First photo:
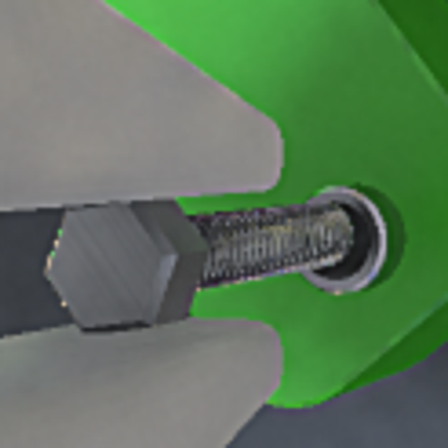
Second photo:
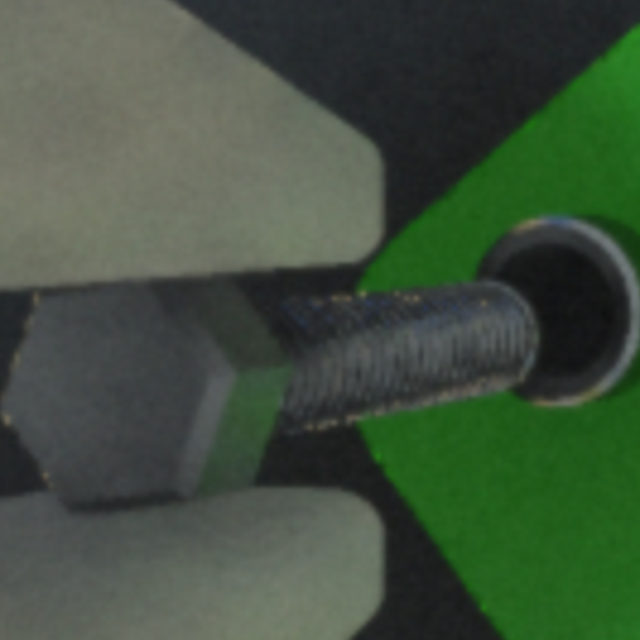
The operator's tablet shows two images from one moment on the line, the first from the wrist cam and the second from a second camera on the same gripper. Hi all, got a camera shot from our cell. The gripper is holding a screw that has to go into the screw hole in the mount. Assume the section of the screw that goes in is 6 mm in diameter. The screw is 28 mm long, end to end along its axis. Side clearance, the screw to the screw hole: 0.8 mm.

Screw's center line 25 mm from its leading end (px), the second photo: (152, 386)
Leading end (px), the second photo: (488, 336)
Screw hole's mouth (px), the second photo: (550, 312)
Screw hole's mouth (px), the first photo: (334, 240)

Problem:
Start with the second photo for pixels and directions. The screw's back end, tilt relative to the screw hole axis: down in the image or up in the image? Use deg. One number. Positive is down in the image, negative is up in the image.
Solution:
0
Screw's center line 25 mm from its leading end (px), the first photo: (131, 261)
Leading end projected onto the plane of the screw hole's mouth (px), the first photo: (347, 230)
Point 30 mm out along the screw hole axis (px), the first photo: (104, 277)
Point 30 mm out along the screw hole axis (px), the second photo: (162, 363)
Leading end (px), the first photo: (324, 233)
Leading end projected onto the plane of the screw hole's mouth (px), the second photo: (527, 331)
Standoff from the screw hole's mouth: 3.9 mm

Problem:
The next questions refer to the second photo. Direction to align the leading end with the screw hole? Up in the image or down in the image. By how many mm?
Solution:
Up, 0.8 mm

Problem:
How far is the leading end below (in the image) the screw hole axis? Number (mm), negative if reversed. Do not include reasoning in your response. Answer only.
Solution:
0.8

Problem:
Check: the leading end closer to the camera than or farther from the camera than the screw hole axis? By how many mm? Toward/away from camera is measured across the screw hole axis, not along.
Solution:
Farther, 1.4 mm

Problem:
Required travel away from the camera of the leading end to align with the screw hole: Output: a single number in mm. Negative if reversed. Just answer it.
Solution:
-1.4

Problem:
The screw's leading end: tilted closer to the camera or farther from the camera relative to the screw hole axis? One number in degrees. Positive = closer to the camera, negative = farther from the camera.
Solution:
0
